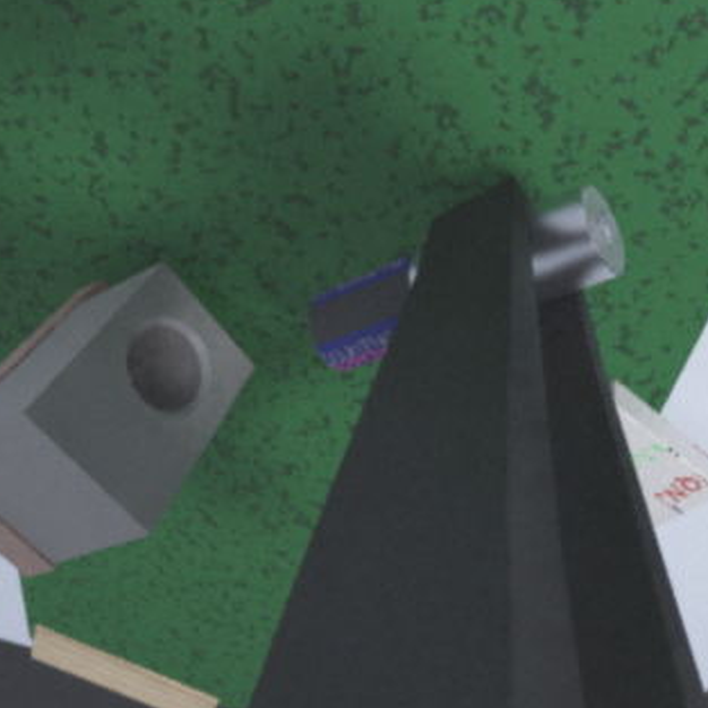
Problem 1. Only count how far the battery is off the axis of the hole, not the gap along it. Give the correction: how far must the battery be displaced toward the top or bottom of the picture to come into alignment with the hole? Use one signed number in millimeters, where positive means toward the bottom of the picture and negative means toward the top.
-7.1 mm
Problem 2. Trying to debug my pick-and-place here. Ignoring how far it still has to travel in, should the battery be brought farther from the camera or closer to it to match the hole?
Closer
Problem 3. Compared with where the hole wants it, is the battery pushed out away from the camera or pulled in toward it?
Pushed out
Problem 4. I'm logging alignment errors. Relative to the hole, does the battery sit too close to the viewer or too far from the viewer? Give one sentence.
It sits too far from the viewer.
